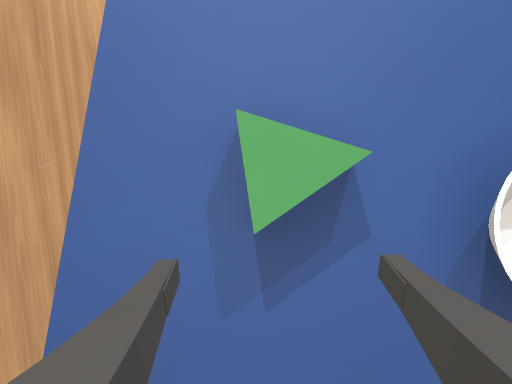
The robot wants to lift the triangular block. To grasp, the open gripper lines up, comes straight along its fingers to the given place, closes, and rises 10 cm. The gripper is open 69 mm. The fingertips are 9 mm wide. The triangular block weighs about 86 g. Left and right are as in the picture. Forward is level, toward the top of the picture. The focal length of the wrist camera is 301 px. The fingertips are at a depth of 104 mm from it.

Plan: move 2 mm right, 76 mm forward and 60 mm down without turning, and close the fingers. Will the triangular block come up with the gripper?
No.

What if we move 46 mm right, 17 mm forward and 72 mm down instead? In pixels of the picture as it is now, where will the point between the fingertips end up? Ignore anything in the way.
(345, 219)

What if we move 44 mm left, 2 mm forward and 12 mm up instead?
(137, 267)

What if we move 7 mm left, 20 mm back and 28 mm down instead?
(257, 305)

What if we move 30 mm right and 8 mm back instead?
(367, 291)
